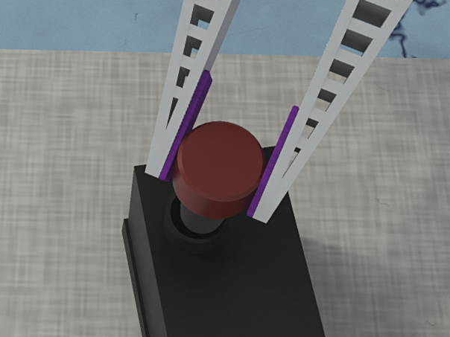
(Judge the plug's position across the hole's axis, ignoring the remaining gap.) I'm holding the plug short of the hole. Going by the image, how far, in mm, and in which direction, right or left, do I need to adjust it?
1.0 mm, left
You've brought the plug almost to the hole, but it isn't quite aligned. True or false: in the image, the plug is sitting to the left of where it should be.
False
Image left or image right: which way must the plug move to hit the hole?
Image left
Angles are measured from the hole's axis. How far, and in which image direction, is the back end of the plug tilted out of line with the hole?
2° to the right
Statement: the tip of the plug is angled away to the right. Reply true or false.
false
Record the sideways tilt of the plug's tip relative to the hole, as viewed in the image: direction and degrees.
Left, 2°
